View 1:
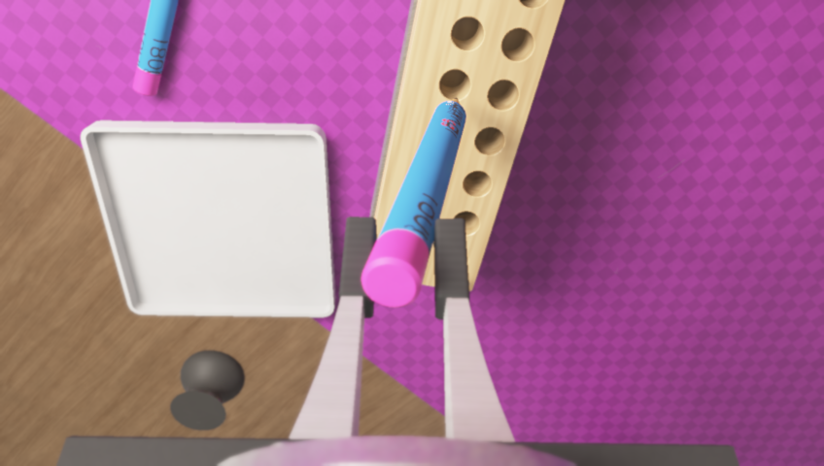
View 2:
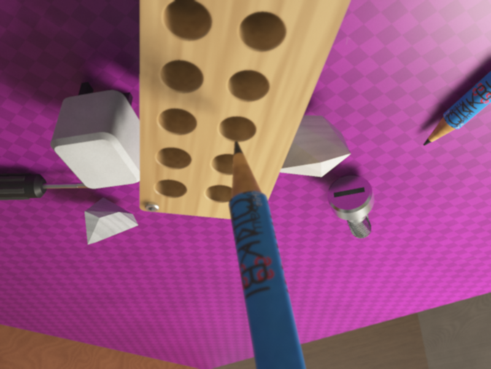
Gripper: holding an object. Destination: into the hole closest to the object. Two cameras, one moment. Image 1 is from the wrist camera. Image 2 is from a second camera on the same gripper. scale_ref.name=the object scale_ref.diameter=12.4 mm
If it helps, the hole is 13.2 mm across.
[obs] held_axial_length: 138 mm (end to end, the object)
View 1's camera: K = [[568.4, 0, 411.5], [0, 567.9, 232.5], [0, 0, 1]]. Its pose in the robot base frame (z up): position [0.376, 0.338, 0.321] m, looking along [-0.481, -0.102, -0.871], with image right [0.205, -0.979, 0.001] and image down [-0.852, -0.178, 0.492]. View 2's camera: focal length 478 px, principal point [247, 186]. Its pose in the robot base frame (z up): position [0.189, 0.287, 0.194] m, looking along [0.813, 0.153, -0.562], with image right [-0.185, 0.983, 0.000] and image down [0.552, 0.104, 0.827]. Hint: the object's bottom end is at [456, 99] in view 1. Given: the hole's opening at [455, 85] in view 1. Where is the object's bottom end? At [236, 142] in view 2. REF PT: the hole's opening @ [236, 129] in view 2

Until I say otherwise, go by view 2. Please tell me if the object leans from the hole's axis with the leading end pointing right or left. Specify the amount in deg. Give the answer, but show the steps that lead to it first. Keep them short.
Leading end at [236, 142]
50 mm back along its center line: [263, 278]
If it were straight, that would be at [233, 280]
The difference has a component of 29.3 px right
At about 3.54 px/mm, that's 29.3 / 3.54 = 8.3 mm
Its rear end leans asin(8.3 / 50) = 10° that way, so its leading end points left
Answer: left, 10°
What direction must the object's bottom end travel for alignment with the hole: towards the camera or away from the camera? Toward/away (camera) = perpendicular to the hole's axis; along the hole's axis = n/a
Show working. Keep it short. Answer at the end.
View 2: leading end at [236, 142], hole at [236, 129]
View 1: leading end at [456, 99], hole at [455, 85]
Let g be the gap along the axis, d the offset away from view 2's camera, and s the offset to the right in view 2
s ≈ -0.2 mm
In view 2 it looks 4.3 mm out along the axis: 0.75 g + 0.66 d = 4.3
In view 1 it looks 5.5 mm out along the axis: 0.27 g - 0.91 d - 0.31 s = 5.5
Solving: g = 8.7 mm, d = -3.4 mm
Answer: away
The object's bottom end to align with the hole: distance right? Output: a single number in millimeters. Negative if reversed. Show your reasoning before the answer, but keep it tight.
Leading end at [236, 142], hole at [236, 129]
Gap along the axis ≈ 8.7 mm
Pushed straight in, it lands at [236, 123]
Its miss has a component of 0.6 px left
Scale that way ≈ 2.83 px/mm
Offset = 0.6 / 2.83 = 0.2 mm
Answer: 0.2
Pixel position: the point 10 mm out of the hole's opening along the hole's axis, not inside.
[236, 151]
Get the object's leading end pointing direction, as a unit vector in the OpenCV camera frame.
[-0.17, -0.82, 0.55]
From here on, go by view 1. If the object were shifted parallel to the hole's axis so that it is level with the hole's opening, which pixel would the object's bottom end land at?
[454, 93]
